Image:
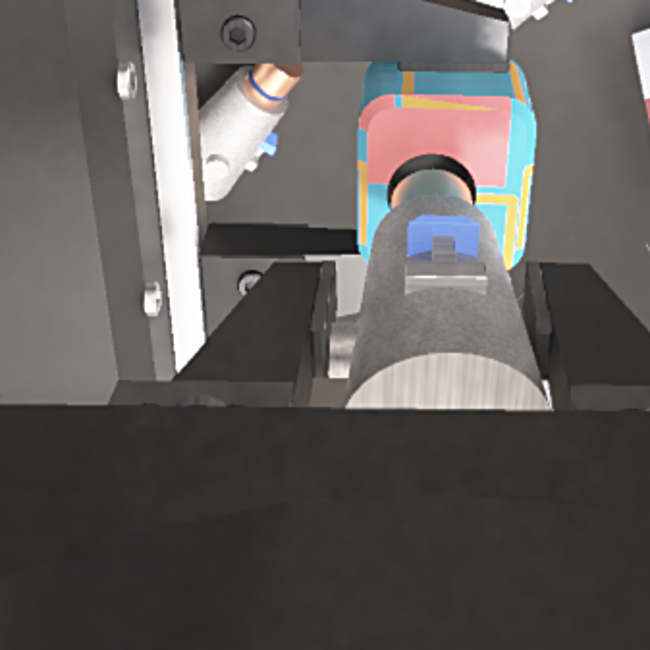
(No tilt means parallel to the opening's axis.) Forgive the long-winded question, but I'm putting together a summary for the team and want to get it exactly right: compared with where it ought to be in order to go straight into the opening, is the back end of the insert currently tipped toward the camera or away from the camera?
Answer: Away
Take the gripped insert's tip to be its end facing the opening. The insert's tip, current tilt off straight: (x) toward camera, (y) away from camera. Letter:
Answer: x
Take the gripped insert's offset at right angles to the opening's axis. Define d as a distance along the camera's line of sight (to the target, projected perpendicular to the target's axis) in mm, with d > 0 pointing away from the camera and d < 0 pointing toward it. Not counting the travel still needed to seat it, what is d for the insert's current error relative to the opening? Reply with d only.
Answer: -0.8
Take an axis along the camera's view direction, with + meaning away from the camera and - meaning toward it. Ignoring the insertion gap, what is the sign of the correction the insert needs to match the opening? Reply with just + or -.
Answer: +
